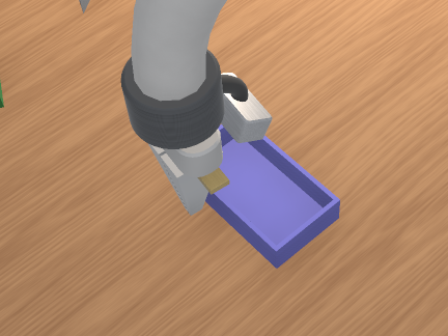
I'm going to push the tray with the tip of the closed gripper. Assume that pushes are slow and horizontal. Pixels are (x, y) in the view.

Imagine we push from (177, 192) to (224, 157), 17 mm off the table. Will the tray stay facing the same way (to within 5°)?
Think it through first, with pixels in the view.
In the view, it goes mostly right.
The center of mass is at (256, 190). Projected to the push's height, it's at (256, 185).
The push's line passes above the center of mass.
Pushing right, above the center of mass, turns it clockwise.
Answer: No
